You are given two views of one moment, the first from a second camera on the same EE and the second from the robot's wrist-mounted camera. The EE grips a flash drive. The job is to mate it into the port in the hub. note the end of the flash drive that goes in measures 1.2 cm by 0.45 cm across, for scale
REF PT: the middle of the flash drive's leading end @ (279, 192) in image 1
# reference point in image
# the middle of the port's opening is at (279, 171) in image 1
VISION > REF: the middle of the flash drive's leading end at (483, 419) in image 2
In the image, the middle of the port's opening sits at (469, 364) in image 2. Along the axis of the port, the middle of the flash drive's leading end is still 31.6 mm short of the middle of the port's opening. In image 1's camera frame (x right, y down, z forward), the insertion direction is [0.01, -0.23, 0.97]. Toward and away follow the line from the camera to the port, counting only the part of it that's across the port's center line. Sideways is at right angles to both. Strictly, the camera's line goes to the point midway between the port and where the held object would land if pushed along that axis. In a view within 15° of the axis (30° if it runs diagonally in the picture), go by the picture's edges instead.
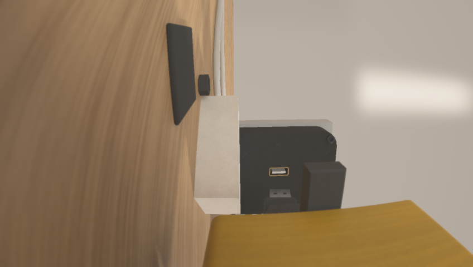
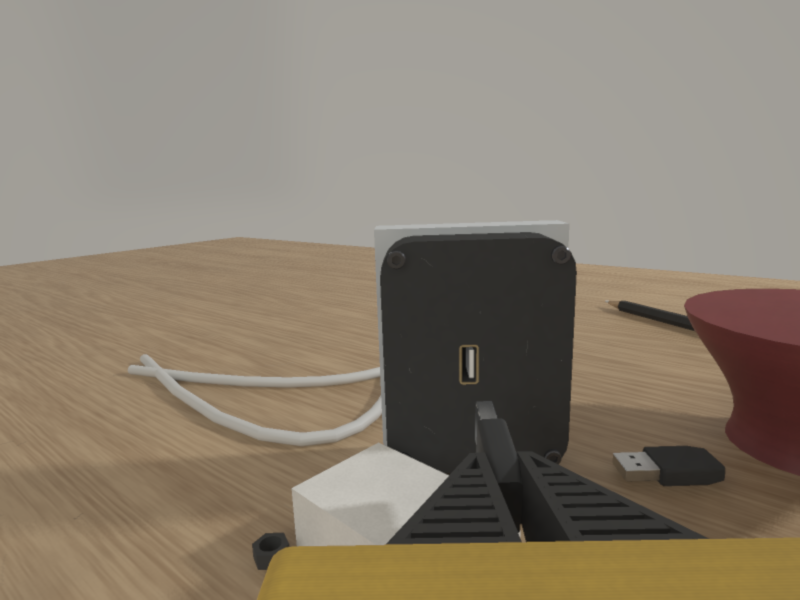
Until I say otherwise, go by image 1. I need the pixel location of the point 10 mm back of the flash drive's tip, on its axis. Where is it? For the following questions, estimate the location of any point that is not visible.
(280, 200)
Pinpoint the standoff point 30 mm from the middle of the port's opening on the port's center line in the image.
(286, 190)
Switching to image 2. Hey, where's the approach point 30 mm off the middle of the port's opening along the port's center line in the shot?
(481, 403)
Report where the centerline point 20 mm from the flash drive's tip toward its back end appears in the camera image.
(496, 466)
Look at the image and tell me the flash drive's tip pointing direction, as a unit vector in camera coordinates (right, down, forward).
[0.00, -0.34, 0.94]
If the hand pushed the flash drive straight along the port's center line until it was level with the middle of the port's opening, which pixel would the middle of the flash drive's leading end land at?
(469, 376)
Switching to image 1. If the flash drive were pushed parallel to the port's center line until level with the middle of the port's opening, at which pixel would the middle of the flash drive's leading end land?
(273, 172)
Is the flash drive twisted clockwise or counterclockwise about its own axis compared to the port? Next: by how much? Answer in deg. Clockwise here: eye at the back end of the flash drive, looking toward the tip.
0 deg
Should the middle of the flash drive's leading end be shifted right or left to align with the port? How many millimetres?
4 mm right
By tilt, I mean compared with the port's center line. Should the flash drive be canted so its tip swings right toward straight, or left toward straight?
Left
